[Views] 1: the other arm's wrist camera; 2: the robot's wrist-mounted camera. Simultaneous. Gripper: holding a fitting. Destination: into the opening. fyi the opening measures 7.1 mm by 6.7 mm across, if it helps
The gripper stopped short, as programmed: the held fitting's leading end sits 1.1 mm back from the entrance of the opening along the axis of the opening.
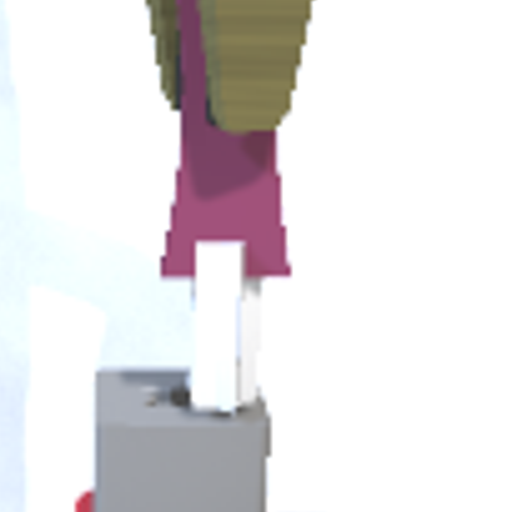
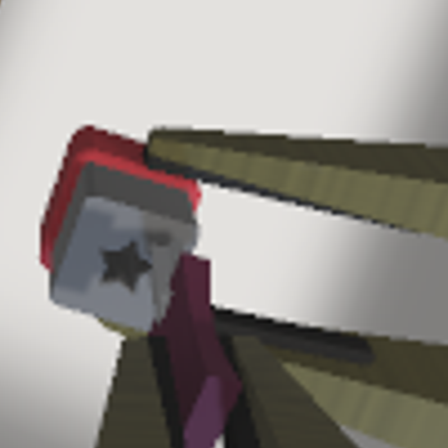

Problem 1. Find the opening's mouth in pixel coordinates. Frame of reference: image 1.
[179, 396]
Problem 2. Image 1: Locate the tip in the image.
[220, 402]
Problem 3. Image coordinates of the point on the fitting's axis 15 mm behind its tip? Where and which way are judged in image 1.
[226, 234]
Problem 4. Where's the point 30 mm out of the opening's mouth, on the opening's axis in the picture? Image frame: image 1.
[187, 63]
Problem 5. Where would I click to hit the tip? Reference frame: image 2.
[170, 257]
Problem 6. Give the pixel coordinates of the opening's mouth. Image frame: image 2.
[124, 266]
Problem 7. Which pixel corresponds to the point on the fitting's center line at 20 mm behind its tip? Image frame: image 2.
[184, 329]
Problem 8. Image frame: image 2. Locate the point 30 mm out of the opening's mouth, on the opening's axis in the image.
[139, 383]
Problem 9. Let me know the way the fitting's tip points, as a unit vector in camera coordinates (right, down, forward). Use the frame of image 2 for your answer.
[0.05, -0.21, 0.98]
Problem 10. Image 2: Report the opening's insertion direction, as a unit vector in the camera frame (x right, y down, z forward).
[0.04, -0.21, 0.98]
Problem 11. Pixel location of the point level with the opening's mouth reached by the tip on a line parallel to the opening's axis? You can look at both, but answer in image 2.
[169, 253]
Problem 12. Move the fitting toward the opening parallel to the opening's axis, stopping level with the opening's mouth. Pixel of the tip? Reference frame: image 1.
[219, 414]
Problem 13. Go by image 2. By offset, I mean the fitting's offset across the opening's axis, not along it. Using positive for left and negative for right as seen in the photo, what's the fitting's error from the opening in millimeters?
-5.7 mm
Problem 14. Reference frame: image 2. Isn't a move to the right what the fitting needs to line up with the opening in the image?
No
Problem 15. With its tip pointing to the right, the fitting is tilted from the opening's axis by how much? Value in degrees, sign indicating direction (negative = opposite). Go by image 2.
0
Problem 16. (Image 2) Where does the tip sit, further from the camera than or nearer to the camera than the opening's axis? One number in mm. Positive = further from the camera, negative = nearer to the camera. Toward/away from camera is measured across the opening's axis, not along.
-0.6
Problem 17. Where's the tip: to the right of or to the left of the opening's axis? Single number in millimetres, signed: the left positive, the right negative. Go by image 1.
-3.6
